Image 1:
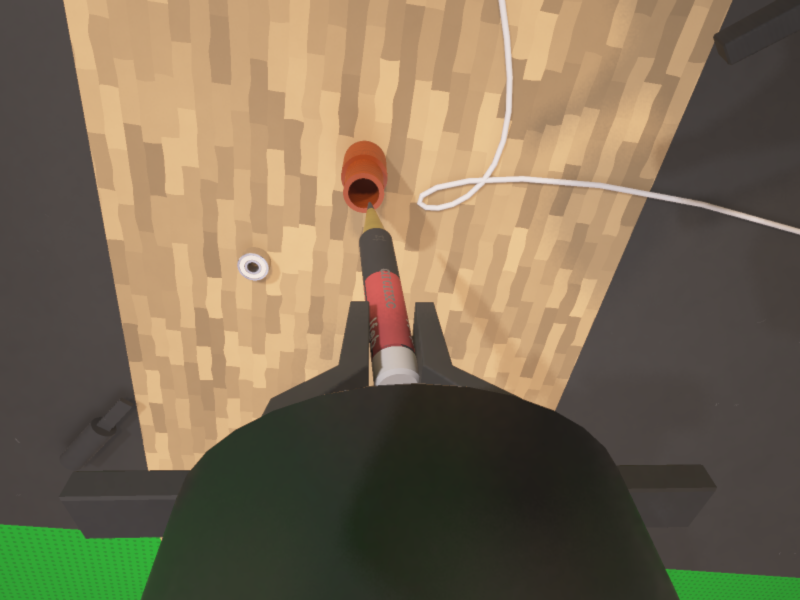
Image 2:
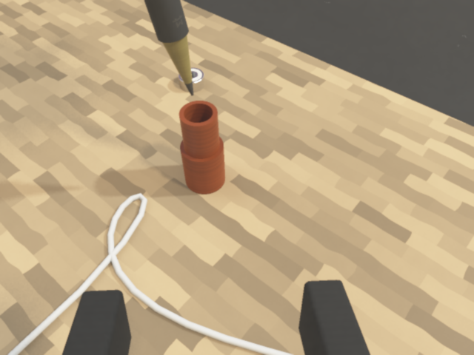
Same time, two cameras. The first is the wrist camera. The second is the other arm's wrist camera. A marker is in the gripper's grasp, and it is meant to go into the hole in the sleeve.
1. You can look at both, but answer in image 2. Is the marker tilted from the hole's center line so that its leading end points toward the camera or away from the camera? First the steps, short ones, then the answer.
If it were straight, the marker would be seen about 52° from end-on
It's seen about 55° from end-on
Its back end leans 55 - 52 = 3° away from the camera, so its leading end points toward the camera
Answer: Toward
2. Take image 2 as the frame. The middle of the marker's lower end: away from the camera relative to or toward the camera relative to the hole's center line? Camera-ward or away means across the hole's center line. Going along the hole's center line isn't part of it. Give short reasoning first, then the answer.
Image 2: leading end at x=192, y=95, hole at x=198, y=112
Image 1: leading end at x=369, y=203, hole at x=363, y=193
Let g be the gap along the axis, d the offset away from image 2's camera, and s the offset to the right in image 2
s ≈ -1.7 mm
In image 2 it looks 7.8 mm out along the axis: 0.76 g + 0.65 d = 7.8
In image 1 it looks 2.6 mm across the axis (right is positive): -0.72 d - 0.7 s = 2.6
Solving: g = 11.9 mm, d = -2.0 mm
Answer: Toward
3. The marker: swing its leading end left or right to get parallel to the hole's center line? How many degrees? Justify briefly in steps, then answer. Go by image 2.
Leading end at x=192, y=95
30 mm back along its center line: x=172, y=31
If it were straight, that would be at x=184, y=30
The difference has a component of 12.8 px left
At about 2.7 px/mm, that's 12.8 / 2.7 = 4.7 mm
Its back end leans asin(4.7 / 30) = 9° that way, so its leading end points right
Answer: 9° left
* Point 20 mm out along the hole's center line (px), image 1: x=363, y=210
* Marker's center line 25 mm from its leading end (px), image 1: x=374, y=236
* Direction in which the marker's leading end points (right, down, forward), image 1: [-0.12, -0.64, 0.76]
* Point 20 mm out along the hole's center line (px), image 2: x=194, y=76
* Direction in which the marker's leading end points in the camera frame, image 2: [0.17, 0.64, 0.75]
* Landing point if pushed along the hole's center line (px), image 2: x=194, y=116
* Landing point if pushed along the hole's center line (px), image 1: x=369, y=193
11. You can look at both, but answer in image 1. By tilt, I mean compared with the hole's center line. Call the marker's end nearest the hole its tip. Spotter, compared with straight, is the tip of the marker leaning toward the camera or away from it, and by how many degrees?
Toward the camera, 8°
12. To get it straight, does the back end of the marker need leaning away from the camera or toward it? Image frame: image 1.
Toward the camera
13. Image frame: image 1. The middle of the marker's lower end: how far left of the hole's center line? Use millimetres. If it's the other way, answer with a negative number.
-2.6
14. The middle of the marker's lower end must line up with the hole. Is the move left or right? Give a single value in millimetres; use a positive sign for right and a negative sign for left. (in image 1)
-2.6
